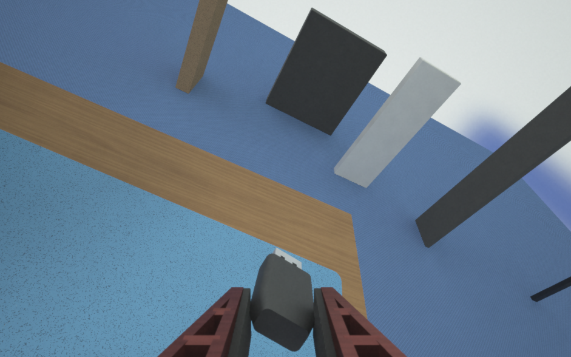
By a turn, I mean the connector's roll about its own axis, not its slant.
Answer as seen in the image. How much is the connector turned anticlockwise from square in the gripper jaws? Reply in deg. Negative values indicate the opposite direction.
-31

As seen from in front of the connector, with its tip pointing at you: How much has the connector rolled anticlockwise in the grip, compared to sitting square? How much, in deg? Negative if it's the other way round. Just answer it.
31

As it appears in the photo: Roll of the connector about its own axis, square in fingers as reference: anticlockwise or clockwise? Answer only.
Clockwise

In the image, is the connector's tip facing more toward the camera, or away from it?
Away

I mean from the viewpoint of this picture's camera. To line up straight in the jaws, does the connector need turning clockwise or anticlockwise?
Anticlockwise
